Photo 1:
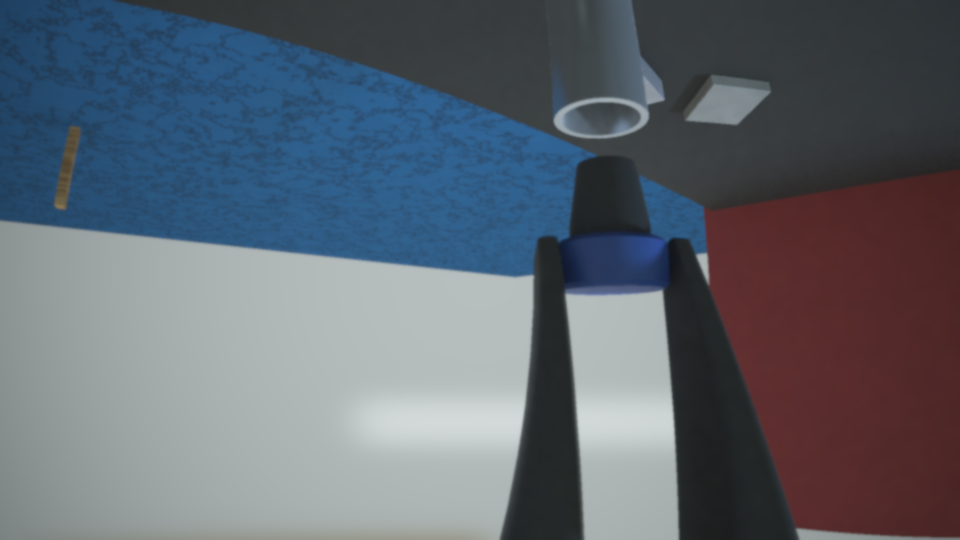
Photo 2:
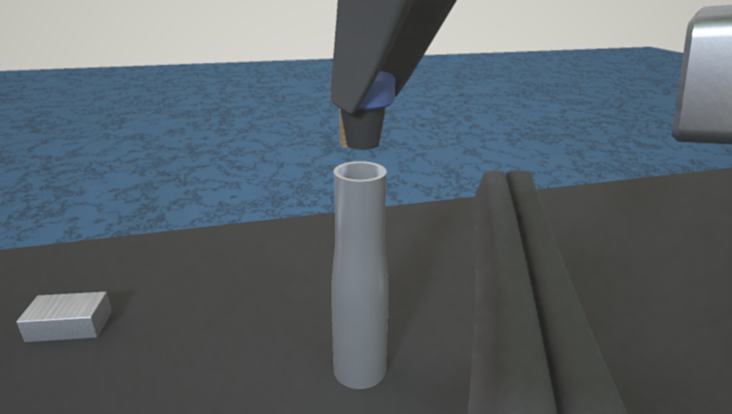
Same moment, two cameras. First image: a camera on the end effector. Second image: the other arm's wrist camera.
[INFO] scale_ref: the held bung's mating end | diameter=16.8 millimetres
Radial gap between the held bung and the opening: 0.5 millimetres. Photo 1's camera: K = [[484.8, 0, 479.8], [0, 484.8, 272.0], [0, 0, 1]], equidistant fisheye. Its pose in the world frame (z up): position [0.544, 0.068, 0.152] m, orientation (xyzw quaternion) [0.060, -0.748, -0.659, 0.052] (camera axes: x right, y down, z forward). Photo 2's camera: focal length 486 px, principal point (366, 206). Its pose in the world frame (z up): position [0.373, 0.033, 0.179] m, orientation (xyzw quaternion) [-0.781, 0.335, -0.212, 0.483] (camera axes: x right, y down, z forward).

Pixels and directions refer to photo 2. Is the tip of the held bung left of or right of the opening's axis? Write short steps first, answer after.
Tip at (362, 144), opening at (360, 171)
Gap along the axis ≈ 11.4 mm
Pushed straight in, it lands at (362, 171)
Its miss has a component of 2.6 px right
Scale that way ≈ 2.5 px/mm
Offset = 2.6 / 2.5 = 1.0 mm
So: Right
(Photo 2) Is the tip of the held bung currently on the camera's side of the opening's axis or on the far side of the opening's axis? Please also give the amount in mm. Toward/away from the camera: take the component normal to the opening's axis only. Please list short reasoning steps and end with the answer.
Photo 2: tip at (362, 144), opening at (360, 171)
Photo 1: tip at (606, 166), opening at (601, 119)
Let g be the gap along the axis, d the offset away from photo 2's camera, and s the offset to the right in photo 2
s ≈ 1.0 mm
In photo 2 it looks 10.3 mm out along the axis: 0.93 g + 0.38 d = 10.3
In photo 1 it looks 0.2 mm across the axis (right is positive): -0.95 d - 0.33 s = 0.2
Solving: g = 11.3 mm, d = -0.6 mm
So: Camera's side, 0.6 mm
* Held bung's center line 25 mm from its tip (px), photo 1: (612, 284)
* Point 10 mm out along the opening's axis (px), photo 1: (604, 161)
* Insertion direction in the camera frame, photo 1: [0.00, -0.99, 0.13]
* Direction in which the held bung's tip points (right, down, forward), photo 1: [0.00, -0.99, 0.13]
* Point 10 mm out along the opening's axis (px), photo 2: (360, 147)
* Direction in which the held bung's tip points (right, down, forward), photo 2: [-0.01, 0.90, 0.44]
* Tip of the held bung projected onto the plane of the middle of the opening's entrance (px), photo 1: (602, 117)
